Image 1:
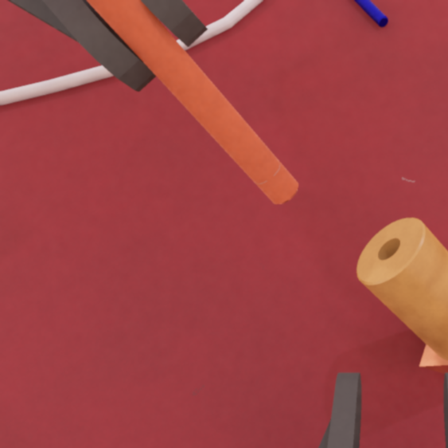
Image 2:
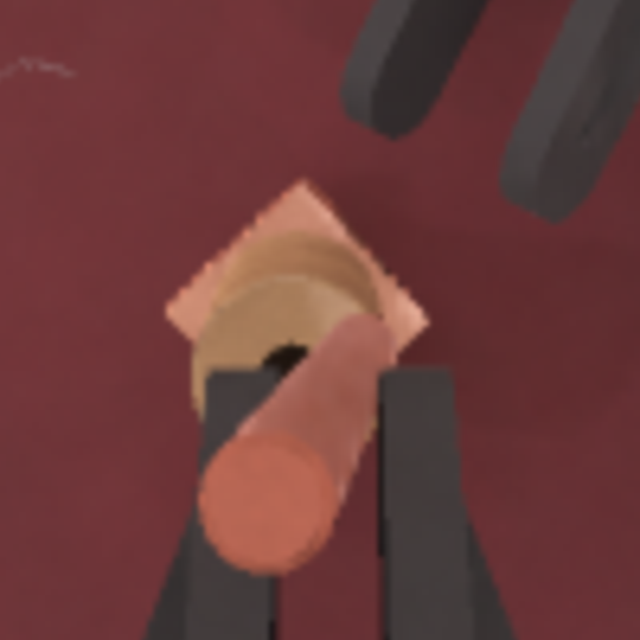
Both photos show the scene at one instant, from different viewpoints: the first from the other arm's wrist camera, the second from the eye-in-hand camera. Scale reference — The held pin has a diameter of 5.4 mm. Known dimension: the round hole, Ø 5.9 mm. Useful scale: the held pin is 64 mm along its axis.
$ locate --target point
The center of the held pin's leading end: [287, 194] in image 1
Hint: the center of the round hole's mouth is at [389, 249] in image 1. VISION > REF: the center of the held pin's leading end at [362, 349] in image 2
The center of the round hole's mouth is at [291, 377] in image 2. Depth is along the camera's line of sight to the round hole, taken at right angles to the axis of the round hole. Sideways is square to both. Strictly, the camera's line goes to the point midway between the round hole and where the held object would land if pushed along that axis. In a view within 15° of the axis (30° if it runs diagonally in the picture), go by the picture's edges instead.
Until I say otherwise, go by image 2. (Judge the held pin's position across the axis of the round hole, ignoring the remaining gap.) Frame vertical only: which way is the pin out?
Toward the top

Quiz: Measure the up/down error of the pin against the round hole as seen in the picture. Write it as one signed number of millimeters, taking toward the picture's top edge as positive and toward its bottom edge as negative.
+7.6 mm

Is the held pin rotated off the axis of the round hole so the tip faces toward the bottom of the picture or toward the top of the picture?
down

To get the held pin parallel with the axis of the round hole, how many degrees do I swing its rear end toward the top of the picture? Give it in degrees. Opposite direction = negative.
-6.0

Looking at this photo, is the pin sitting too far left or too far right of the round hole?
It's sitting too far right.

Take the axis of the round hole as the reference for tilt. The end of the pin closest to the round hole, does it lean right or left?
It leans right.

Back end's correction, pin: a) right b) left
a

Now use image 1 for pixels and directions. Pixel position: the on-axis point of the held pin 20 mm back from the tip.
[206, 103]

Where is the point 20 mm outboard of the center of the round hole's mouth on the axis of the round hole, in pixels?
[325, 183]

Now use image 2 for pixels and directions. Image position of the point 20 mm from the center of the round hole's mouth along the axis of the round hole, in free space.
[285, 433]

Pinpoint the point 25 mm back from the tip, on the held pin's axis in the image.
[338, 388]

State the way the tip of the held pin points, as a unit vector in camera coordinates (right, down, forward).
[0.08, 0.16, 0.98]

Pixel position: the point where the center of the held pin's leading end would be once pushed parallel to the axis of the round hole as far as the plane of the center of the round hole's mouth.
[357, 290]

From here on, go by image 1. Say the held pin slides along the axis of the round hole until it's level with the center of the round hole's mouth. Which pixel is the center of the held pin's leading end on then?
[379, 284]

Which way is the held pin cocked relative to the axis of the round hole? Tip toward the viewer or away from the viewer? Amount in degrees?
6.3° away

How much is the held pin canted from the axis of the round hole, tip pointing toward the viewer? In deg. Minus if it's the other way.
-6.3

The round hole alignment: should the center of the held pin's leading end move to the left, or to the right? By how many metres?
0.0064 m right

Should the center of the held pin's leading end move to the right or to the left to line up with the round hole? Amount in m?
0.0064 m right
